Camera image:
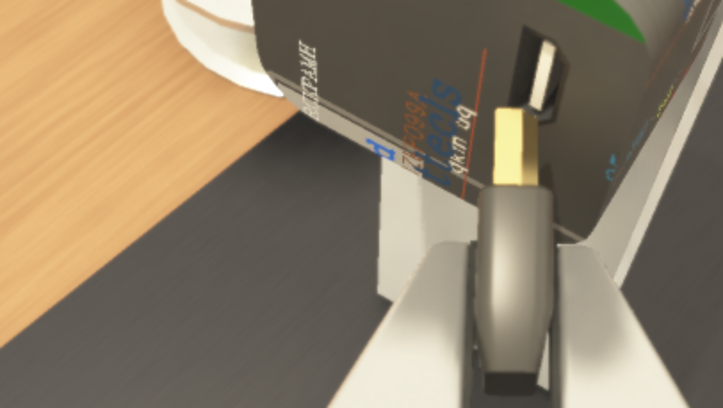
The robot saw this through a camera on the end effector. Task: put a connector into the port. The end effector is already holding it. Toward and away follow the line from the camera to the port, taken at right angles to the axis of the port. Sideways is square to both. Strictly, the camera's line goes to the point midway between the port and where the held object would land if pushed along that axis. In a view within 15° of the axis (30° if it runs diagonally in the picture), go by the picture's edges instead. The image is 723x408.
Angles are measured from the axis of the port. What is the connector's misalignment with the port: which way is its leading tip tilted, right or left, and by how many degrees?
Left, 30 degrees
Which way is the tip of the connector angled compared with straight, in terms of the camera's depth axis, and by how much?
Toward the camera, 3°
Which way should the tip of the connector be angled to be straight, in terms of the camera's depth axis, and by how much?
Away from the camera, 3°
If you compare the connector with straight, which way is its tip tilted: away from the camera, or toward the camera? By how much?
Toward the camera, 3 degrees
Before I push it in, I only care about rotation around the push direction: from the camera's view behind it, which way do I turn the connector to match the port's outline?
Clockwise
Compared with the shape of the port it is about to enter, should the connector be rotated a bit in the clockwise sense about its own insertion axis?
Yes
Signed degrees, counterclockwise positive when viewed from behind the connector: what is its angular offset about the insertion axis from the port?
+3
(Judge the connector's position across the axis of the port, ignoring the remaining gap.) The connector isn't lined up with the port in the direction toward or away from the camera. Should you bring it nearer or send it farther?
Nearer
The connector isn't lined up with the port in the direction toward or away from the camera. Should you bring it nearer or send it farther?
Nearer
